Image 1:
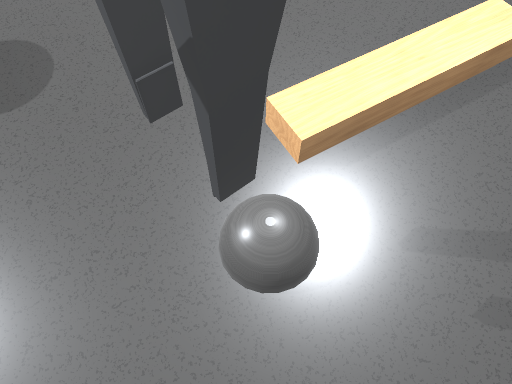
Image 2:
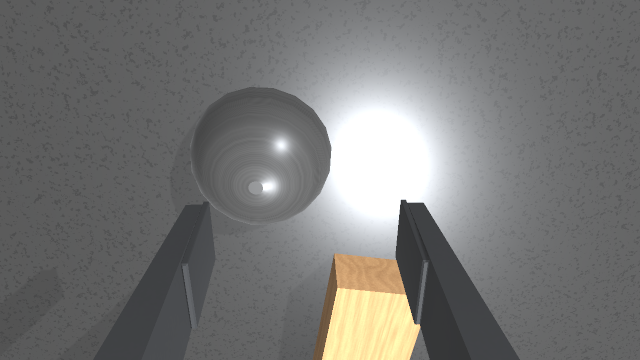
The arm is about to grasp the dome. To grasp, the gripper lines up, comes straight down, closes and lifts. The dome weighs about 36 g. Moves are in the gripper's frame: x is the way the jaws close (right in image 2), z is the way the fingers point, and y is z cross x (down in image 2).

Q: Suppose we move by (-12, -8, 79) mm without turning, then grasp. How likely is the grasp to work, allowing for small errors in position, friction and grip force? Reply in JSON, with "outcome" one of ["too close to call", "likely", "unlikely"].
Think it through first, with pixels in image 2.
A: Open fingertips: (212, 96) and (330, 96)
Their height above the table: 20 mm
Way in: clear.
Between the pads: nothing. They close 2 mm to the side of it.
Answer: {"outcome": "unlikely"}

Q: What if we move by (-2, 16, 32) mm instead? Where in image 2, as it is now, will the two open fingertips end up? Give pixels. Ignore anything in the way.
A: (227, 217) and (368, 215)
